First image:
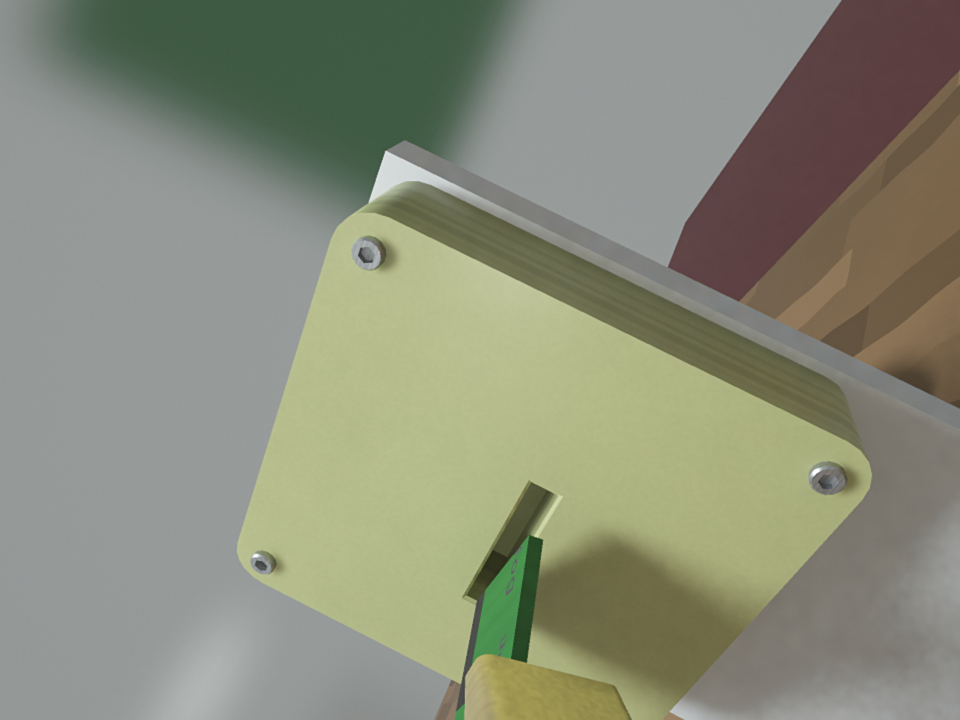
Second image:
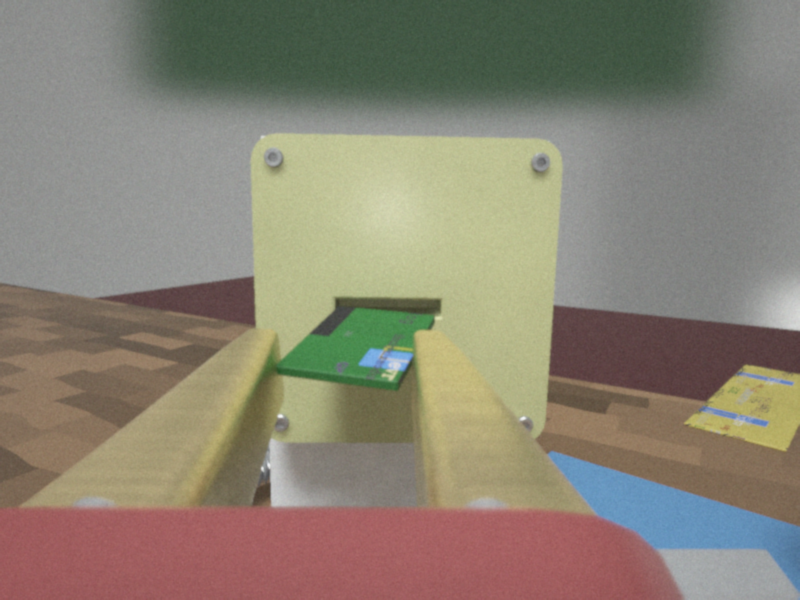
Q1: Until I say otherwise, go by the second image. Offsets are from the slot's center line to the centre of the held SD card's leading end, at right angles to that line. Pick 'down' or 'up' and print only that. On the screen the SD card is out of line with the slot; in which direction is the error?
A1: down
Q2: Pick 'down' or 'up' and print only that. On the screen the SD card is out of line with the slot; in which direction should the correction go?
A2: up
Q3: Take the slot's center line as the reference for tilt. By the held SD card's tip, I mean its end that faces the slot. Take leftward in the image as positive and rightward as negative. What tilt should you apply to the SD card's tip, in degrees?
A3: 17°
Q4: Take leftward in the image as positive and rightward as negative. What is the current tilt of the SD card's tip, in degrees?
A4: -17°
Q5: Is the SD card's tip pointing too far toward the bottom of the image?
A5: No
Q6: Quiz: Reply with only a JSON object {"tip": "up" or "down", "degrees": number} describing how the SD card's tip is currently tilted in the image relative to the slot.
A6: {"tip": "up", "degrees": 10}
